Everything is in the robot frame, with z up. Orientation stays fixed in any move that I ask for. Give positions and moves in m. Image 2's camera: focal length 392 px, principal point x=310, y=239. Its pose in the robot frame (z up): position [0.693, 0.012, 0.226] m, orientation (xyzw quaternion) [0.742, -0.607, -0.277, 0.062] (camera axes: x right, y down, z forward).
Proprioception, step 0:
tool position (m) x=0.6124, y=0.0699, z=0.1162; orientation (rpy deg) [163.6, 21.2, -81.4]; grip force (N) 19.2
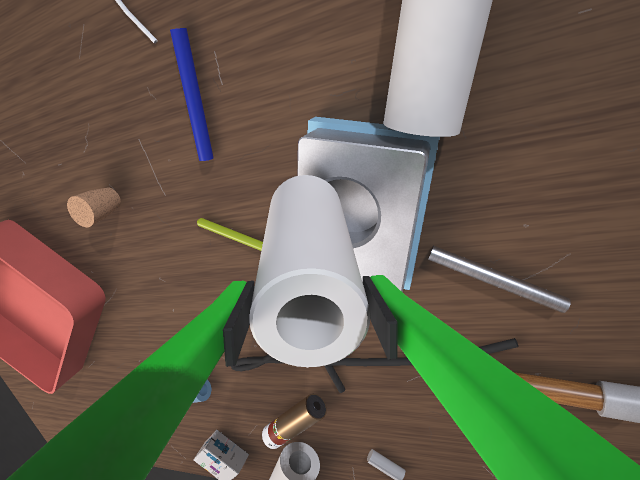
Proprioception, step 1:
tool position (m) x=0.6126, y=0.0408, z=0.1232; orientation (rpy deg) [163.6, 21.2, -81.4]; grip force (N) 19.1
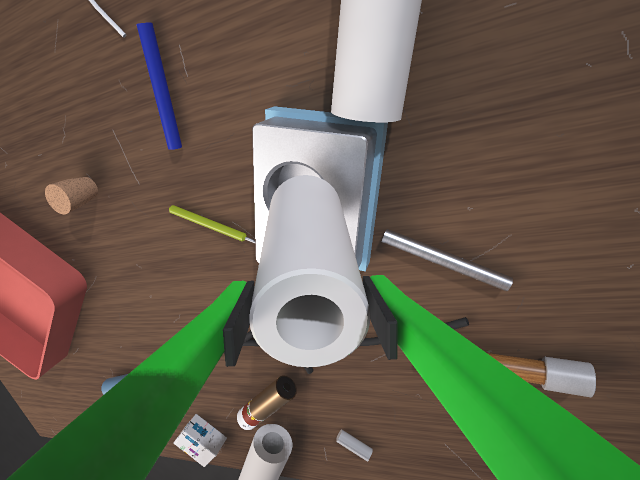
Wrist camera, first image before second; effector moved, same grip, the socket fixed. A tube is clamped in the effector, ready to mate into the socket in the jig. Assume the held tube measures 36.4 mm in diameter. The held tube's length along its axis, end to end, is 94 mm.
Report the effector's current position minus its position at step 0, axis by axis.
x=0.0002, y=-0.0291, z=0.0070
